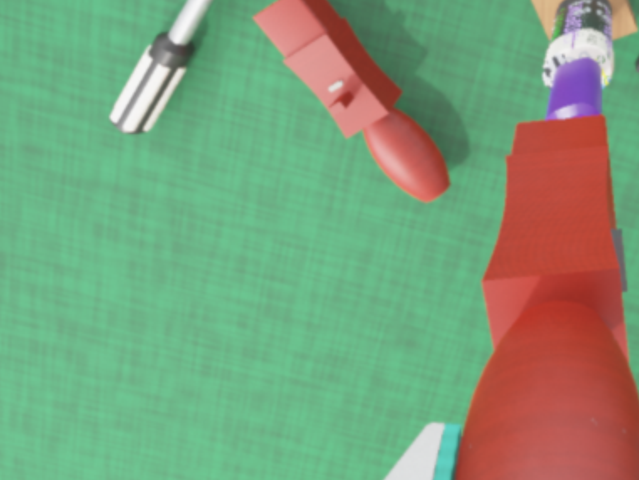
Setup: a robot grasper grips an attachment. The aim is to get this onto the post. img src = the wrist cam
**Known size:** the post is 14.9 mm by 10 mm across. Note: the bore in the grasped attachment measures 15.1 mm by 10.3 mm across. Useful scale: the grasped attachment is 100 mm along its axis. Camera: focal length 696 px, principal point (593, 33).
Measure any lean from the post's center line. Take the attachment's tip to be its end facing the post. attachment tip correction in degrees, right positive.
2.3
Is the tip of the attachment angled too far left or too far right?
Too far left
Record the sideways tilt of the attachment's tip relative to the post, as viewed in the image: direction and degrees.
Left, 2.3°
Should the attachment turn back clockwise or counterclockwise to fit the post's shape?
counterclockwise
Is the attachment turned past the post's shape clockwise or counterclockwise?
clockwise
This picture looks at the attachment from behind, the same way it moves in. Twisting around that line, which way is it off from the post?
Clockwise.
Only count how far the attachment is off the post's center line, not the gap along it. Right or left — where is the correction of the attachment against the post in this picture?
Right
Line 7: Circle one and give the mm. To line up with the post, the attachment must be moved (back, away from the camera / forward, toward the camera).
Back, away from the camera, 1.6 mm
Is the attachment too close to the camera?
Yes.
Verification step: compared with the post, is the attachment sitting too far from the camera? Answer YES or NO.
NO
